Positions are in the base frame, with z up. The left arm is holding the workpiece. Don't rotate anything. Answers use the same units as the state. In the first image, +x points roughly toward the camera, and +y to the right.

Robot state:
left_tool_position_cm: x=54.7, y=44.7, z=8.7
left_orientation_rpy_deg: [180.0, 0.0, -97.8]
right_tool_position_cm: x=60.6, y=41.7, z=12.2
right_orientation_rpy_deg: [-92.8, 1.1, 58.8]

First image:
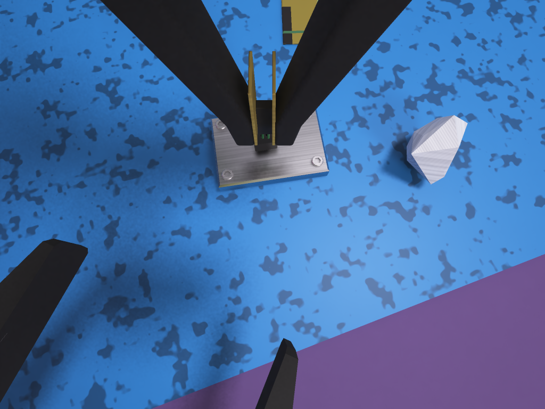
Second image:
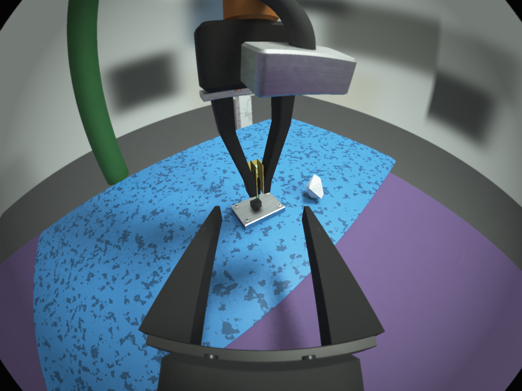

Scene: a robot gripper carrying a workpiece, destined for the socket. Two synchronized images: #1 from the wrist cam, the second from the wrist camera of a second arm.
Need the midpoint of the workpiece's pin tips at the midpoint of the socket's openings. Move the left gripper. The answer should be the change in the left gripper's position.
x=-0.6, y=0.0, z=-0.9
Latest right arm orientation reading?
[-92.8, 1.1, 58.8]
